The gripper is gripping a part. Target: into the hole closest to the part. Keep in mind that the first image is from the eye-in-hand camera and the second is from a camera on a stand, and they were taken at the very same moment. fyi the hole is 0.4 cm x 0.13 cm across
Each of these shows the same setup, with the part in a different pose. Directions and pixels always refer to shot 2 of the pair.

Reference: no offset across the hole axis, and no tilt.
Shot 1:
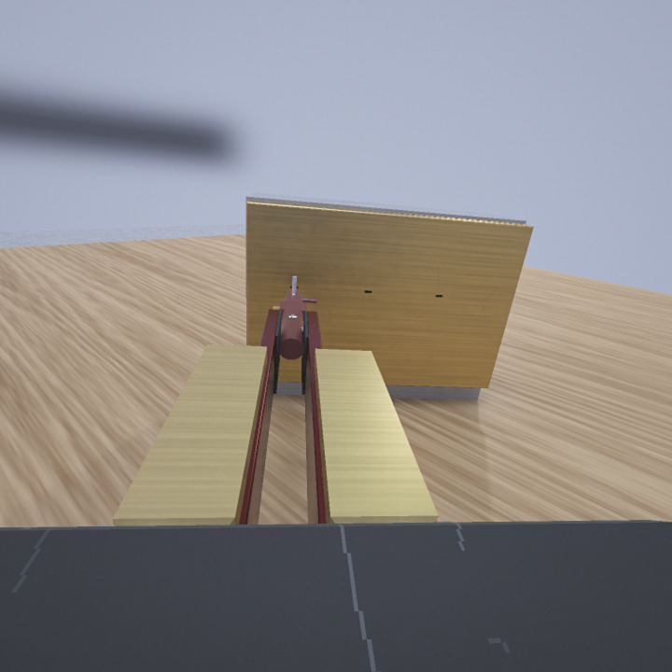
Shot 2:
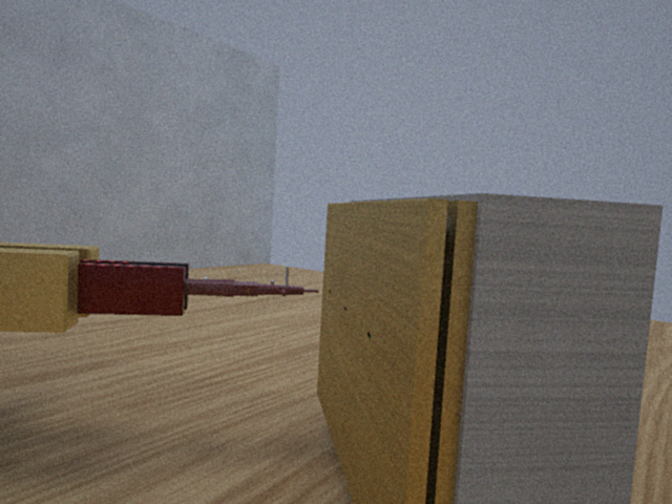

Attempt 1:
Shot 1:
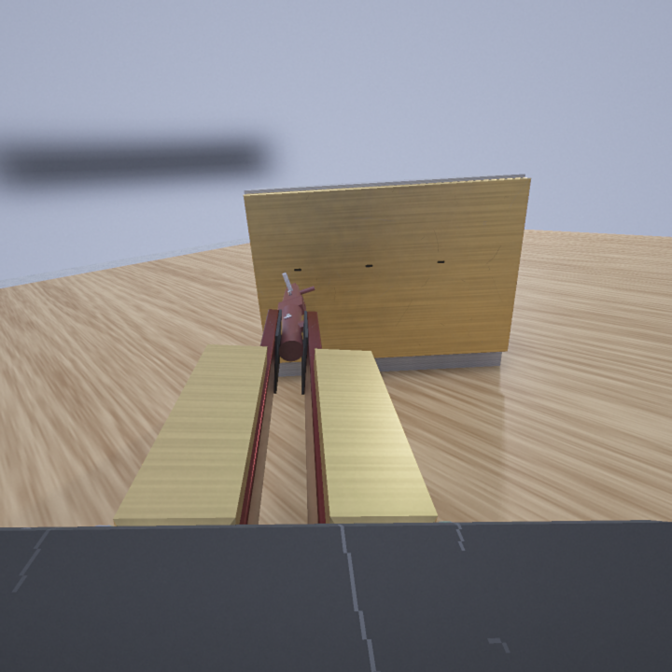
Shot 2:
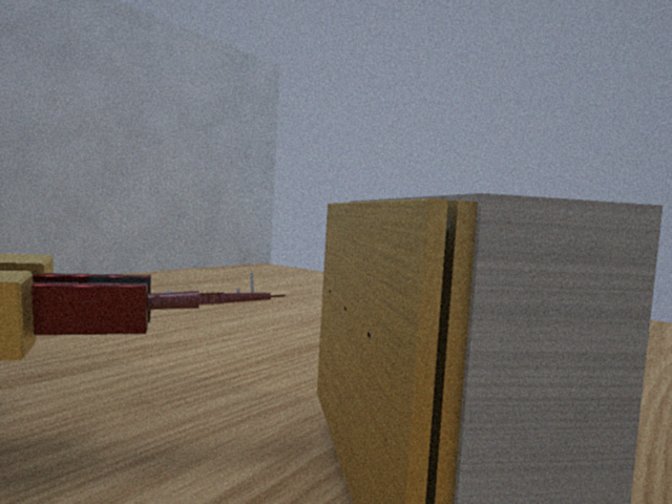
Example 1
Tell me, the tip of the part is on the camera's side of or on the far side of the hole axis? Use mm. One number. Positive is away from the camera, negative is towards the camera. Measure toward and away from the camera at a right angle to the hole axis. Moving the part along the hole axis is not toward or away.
+1.5

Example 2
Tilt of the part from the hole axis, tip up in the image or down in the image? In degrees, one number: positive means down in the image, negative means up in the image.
-4
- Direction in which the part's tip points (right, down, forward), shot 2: [0.97, -0.02, 0.25]

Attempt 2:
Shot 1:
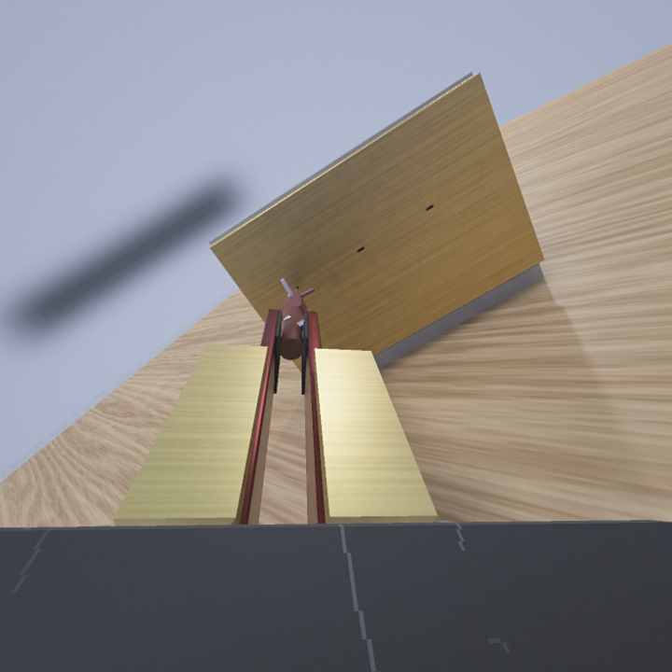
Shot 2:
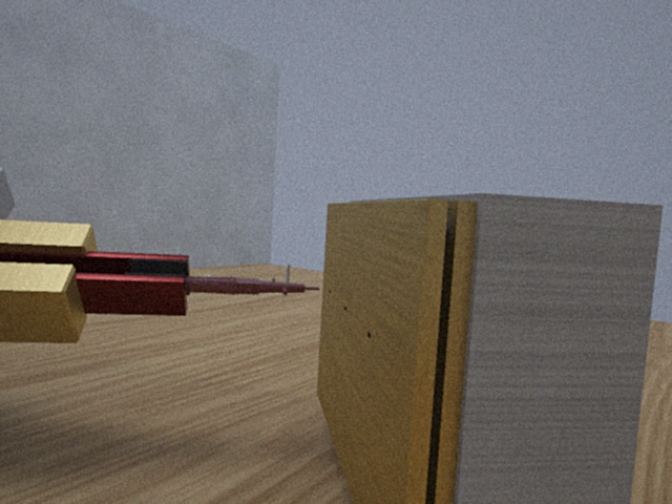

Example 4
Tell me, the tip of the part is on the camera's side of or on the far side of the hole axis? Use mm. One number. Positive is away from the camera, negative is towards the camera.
-0.1

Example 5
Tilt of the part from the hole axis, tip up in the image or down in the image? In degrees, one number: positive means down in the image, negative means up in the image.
0
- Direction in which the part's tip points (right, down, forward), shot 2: [0.99, 0.04, 0.16]

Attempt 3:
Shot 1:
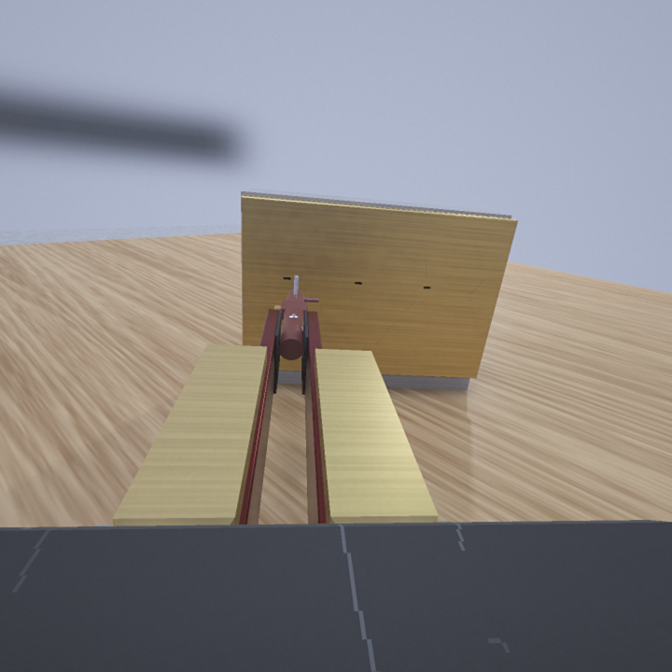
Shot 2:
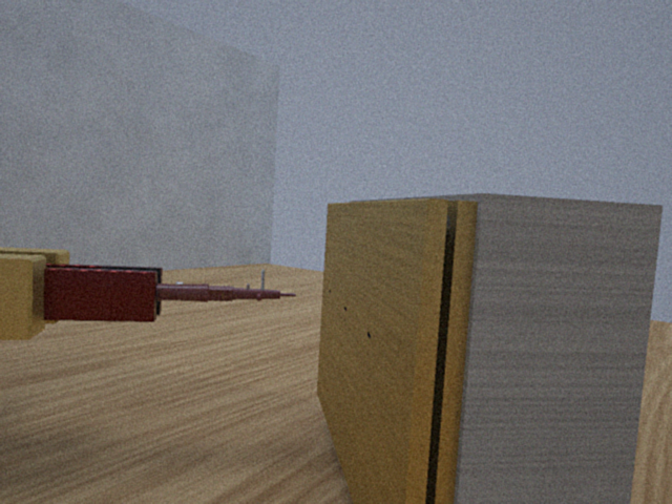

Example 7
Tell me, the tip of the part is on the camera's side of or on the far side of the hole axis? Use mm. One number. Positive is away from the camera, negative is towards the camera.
-4.8

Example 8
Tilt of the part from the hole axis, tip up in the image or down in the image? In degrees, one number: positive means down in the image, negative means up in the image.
0
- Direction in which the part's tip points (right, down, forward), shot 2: [0.99, 0.04, 0.16]

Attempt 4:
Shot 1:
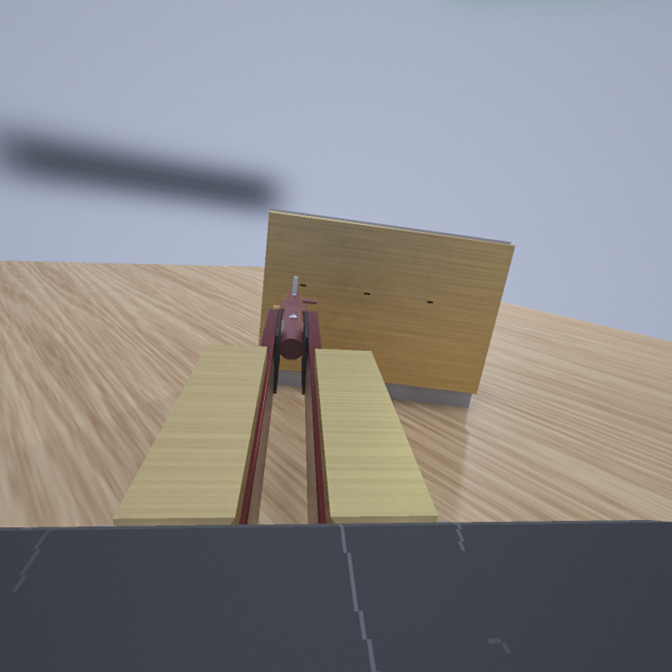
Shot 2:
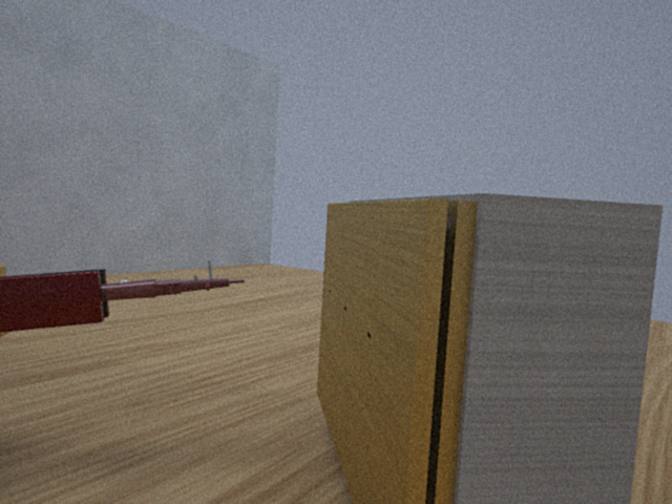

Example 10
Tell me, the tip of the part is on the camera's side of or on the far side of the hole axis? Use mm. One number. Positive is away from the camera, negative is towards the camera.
+1.1

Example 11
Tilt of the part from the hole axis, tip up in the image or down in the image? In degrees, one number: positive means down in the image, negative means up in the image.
-7
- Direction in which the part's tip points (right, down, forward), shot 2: [0.96, -0.07, 0.26]

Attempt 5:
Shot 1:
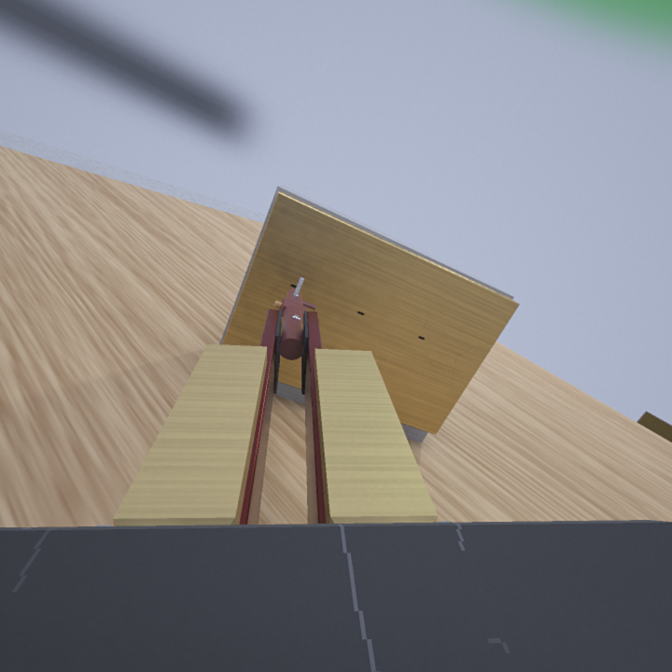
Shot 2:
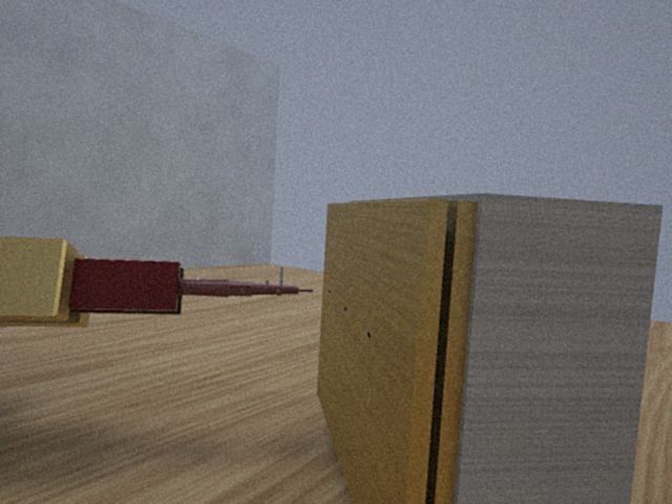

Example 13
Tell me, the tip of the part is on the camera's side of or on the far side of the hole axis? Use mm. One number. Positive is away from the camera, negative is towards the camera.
0.0

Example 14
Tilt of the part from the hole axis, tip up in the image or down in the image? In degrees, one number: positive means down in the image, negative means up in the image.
0
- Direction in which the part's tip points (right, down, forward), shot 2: [0.99, 0.04, 0.16]
